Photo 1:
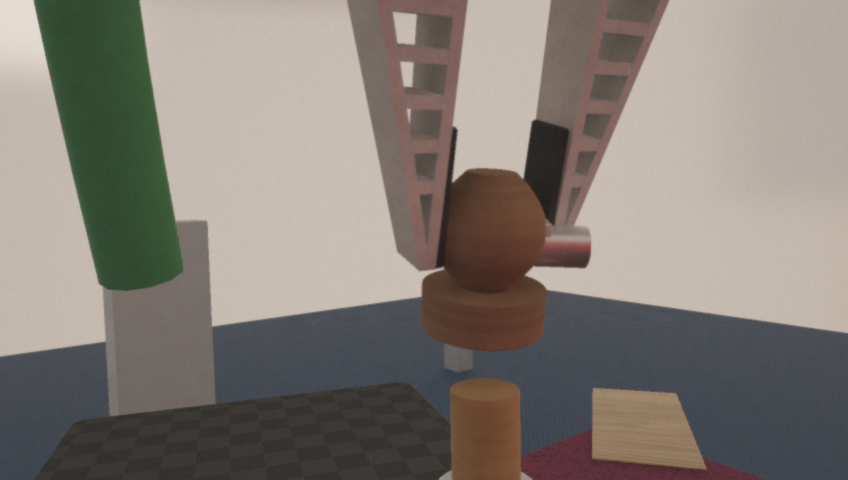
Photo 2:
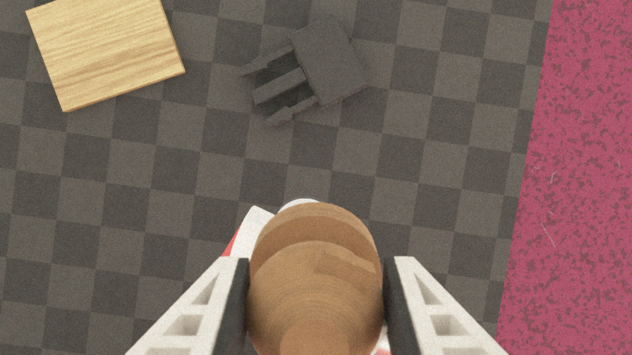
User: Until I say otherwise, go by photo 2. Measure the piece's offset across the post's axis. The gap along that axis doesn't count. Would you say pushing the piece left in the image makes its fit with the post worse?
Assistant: No
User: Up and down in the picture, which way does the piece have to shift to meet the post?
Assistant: Down
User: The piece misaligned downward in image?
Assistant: No
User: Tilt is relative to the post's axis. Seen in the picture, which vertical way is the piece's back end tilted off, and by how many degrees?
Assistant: Down, 11°
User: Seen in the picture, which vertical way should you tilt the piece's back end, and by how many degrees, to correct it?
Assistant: Up, 11°
